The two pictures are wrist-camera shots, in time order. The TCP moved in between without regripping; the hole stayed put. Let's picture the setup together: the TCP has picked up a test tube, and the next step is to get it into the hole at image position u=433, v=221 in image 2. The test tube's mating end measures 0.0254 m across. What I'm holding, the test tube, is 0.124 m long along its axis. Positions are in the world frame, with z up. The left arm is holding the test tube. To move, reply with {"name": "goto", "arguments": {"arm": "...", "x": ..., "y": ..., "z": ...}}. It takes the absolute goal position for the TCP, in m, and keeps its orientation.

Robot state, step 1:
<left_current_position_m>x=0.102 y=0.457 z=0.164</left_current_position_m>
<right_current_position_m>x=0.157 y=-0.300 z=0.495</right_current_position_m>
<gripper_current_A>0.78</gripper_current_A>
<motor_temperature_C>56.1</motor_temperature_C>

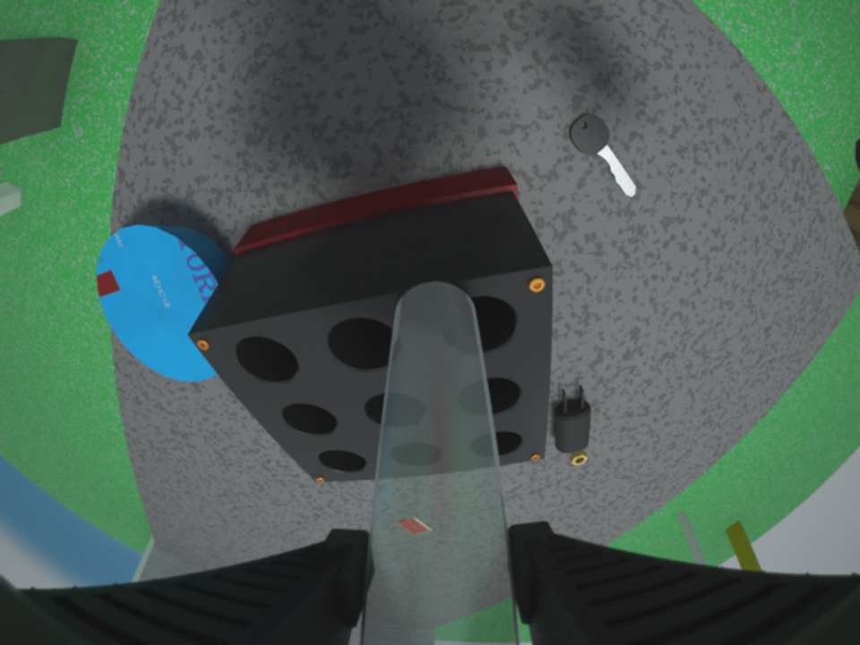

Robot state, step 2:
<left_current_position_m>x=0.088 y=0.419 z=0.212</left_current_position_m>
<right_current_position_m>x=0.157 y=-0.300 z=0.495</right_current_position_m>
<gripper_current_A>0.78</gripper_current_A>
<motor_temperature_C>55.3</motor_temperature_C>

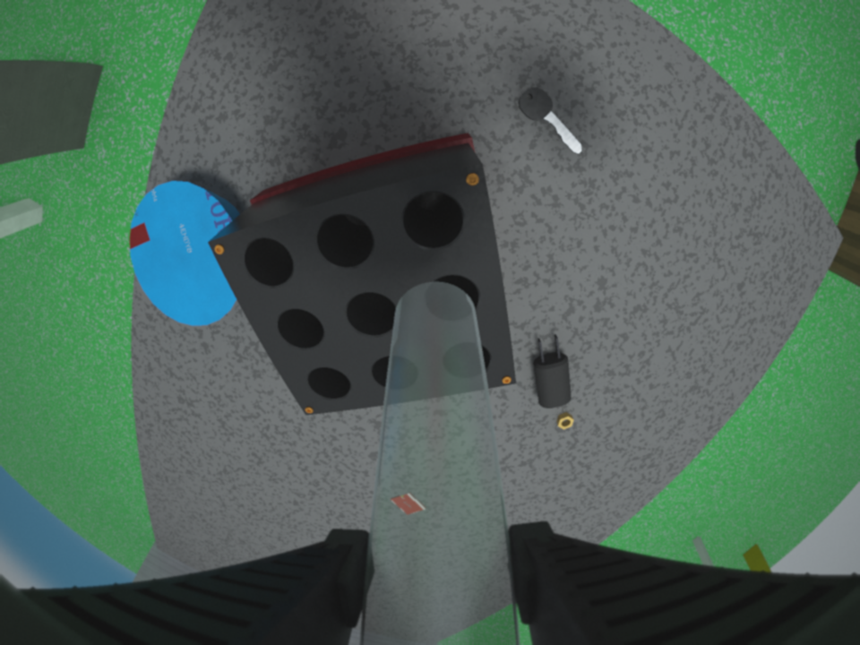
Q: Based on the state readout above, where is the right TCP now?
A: x=0.157 y=-0.300 z=0.495

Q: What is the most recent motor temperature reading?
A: 55.3 C

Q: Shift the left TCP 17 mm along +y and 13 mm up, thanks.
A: {"name": "goto", "arguments": {"arm": "left", "x": 0.088, "y": 0.436, "z": 0.225}}
